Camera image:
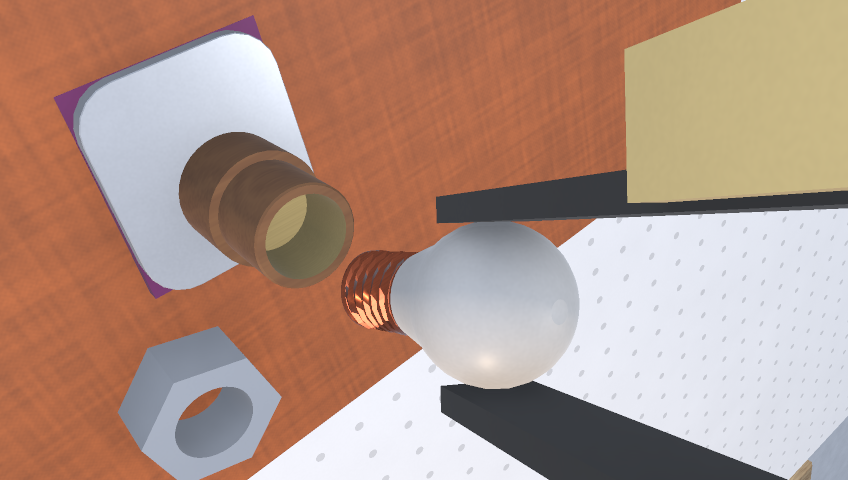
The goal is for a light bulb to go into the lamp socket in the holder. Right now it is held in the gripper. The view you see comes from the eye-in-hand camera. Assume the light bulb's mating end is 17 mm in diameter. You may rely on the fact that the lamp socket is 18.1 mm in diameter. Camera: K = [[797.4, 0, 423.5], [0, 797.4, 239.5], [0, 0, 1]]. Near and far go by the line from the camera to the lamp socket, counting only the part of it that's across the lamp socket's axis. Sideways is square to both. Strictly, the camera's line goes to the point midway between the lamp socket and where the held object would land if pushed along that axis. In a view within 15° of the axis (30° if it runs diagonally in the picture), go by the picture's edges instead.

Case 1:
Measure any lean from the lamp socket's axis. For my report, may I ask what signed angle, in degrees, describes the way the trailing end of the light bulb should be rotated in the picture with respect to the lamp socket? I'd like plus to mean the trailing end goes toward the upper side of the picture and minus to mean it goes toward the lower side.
-17°
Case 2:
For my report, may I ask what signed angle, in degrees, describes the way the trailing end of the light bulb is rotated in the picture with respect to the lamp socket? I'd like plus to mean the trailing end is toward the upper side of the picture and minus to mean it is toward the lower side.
+17°
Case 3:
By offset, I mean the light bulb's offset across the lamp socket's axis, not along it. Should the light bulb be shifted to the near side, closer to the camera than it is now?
Yes
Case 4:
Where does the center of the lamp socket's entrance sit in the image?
[307, 237]
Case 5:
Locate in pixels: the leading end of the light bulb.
[371, 288]
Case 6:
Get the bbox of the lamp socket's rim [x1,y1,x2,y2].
[265, 193, 345, 278]
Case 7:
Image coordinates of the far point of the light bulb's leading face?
[395, 304]
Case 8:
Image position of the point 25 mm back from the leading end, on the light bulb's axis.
[452, 298]
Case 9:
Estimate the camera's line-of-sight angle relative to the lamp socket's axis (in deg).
35
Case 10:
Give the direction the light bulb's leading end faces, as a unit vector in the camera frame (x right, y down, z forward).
[-0.66, -0.03, 0.75]
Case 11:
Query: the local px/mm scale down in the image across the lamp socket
5.0
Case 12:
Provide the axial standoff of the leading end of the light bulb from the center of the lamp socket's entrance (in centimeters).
0.37
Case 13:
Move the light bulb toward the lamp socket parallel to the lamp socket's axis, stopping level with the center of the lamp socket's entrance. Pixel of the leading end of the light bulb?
[361, 282]
